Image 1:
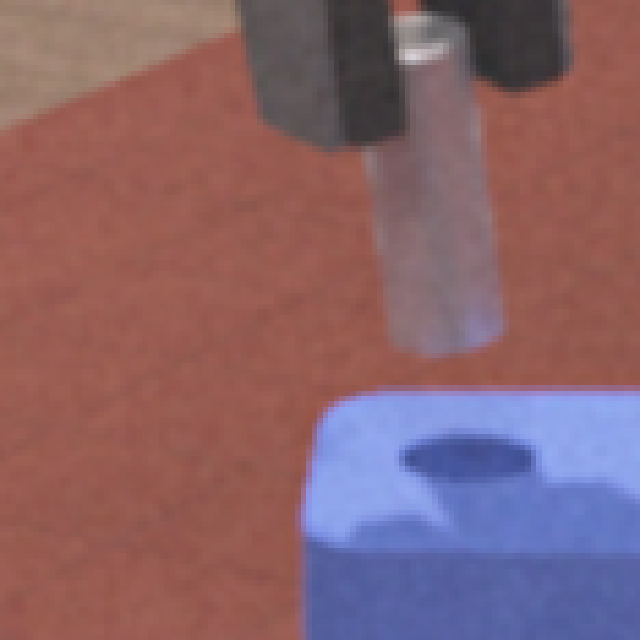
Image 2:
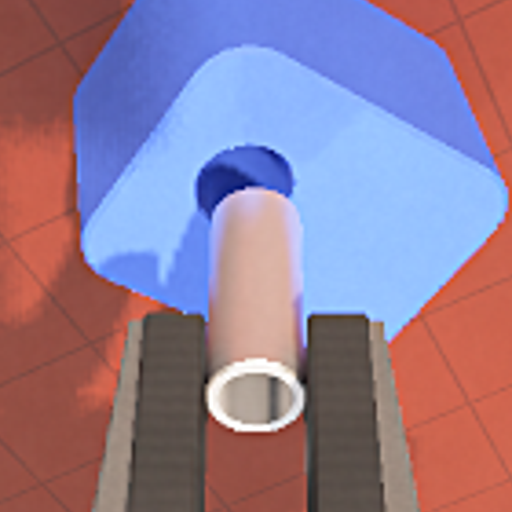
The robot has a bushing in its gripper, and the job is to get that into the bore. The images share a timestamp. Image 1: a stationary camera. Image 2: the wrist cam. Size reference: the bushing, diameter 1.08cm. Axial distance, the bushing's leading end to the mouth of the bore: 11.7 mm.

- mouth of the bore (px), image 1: (468,456)
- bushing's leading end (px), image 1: (447,330)
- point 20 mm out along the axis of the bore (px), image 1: (466,255)
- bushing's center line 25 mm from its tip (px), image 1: (414,83)
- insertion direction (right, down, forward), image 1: [0.00, 0.94, 0.33]
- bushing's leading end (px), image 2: (256,224)
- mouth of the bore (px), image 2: (245,188)
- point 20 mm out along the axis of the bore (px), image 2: (266,288)
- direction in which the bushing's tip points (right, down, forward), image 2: [0.00, -0.70, 0.72]
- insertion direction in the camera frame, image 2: [-0.13, -0.69, 0.71]
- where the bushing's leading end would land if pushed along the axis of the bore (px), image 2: (243,168)
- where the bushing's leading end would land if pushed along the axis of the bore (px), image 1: (448,446)

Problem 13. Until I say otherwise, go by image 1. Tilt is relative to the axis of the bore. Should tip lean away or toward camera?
toward

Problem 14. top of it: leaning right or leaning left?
left

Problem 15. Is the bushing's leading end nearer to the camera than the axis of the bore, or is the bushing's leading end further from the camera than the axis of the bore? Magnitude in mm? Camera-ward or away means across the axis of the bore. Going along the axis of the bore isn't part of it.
further, 2.6 mm
